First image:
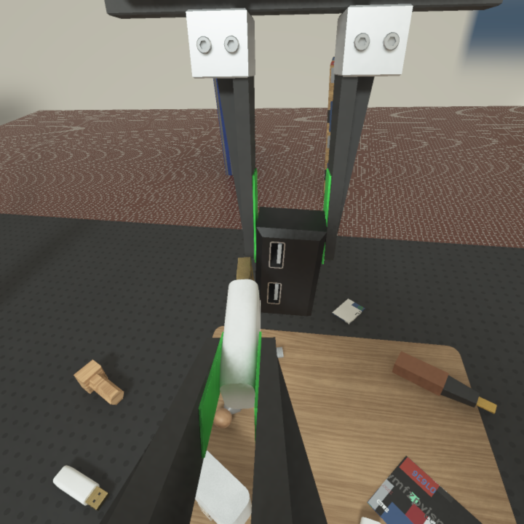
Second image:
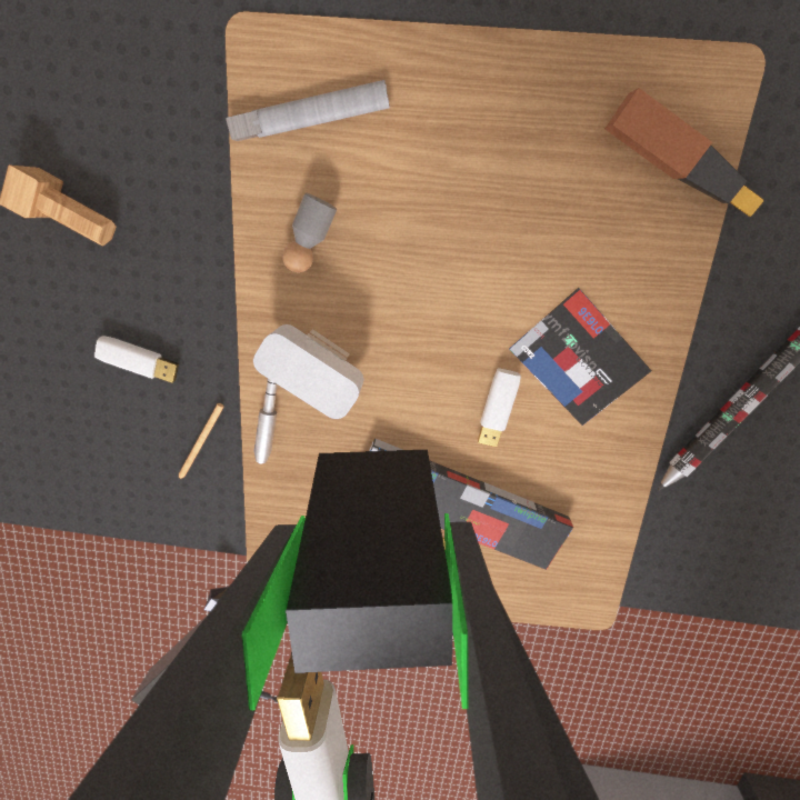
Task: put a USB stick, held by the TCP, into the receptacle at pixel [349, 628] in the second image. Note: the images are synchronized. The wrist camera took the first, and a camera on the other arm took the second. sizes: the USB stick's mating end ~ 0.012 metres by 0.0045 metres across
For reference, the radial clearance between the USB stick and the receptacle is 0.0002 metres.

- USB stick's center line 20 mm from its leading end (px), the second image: [313, 736]
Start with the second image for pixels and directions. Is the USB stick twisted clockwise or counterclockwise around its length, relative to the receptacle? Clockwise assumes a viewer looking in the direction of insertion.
counterclockwise
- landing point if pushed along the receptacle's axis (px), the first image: [249, 252]
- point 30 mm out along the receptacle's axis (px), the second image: [358, 734]
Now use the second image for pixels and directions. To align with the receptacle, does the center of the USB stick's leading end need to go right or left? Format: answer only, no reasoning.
right
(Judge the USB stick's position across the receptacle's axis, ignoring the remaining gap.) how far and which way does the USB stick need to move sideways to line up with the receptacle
10.4 mm right
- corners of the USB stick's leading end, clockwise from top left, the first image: [237, 257], [250, 256], [254, 280], [242, 281]
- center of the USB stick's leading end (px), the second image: [296, 669]
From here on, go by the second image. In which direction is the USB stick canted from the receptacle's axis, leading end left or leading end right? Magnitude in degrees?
4 deg left
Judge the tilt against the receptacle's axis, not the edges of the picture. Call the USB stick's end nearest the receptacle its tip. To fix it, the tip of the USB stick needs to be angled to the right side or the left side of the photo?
It needs to be angled to the right side.
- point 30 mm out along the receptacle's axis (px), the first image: [272, 318]
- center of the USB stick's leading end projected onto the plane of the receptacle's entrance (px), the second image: [291, 633]
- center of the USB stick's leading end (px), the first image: [246, 269]
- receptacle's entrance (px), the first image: [276, 255]
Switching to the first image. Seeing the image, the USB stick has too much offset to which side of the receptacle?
The left
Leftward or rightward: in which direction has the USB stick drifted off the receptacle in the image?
Leftward
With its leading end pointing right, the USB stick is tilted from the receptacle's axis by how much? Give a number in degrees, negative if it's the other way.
-4
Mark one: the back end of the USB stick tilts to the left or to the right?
right
